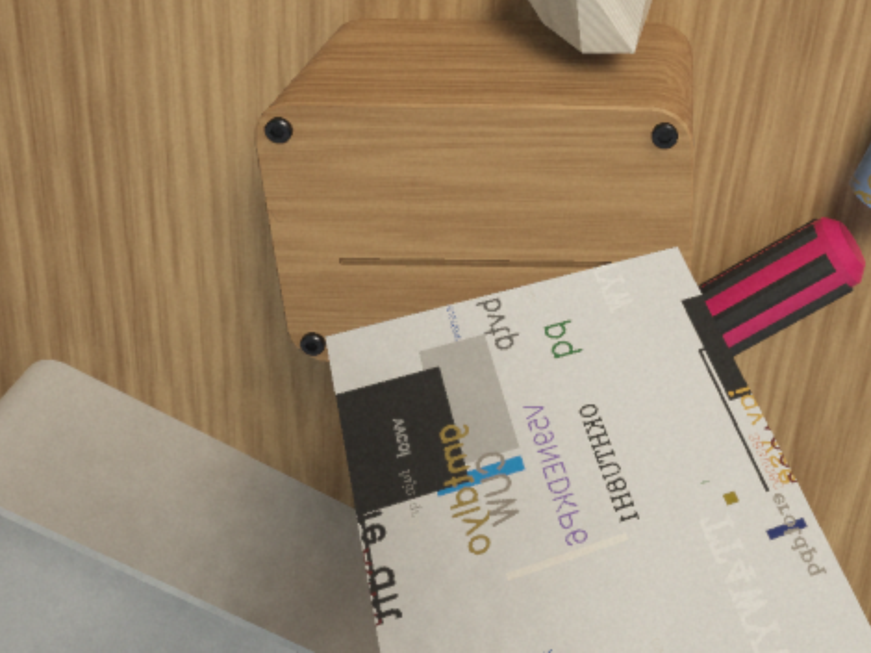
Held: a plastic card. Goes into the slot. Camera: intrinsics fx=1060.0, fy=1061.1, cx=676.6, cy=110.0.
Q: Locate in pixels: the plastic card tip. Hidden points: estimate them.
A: (510, 290)
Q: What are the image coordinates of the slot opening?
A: (475, 263)
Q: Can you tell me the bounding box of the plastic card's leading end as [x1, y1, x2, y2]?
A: [335, 248, 668, 337]
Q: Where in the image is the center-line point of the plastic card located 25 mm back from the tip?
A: (557, 428)
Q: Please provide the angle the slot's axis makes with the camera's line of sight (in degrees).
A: 34.2 deg
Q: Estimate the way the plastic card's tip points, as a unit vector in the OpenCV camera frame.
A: [-0.36, -0.63, 0.69]
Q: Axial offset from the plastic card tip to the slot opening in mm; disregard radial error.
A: 46.3 mm
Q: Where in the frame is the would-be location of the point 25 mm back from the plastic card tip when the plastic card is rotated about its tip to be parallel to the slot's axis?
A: (480, 399)
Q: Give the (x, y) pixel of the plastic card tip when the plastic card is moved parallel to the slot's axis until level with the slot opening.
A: (547, 153)
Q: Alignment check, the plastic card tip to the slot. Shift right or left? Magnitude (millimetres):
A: Left, 7.1 mm
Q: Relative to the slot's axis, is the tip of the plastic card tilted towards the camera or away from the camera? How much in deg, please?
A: Towards, 9.9 deg
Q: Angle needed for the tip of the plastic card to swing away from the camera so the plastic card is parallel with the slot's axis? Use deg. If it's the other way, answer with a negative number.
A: 9.9
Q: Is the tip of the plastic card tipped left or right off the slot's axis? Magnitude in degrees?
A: Left, 26.5 deg
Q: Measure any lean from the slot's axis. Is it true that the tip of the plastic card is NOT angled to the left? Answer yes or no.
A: no
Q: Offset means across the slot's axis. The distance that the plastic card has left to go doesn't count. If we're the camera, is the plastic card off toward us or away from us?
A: toward us
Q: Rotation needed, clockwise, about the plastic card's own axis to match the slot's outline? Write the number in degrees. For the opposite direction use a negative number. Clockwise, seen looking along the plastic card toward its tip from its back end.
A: 0.3
